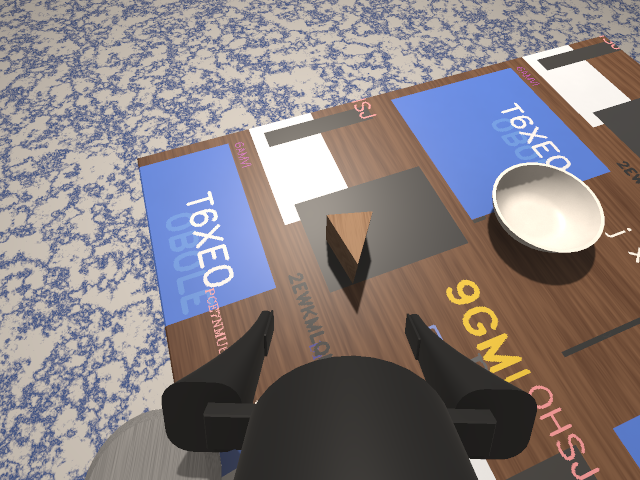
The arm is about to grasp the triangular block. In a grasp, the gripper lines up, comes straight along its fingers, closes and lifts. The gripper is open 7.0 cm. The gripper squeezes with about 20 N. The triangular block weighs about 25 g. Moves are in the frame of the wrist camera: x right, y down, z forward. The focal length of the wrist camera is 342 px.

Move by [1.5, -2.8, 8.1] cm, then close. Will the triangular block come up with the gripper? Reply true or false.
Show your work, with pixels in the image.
Open fingertips: [307, 258] and [398, 260]
Their height above the table: 5.1 cm
Way in: clear.
Between the pads: nothing. They close 0.5 cm short of it.
Answer: false
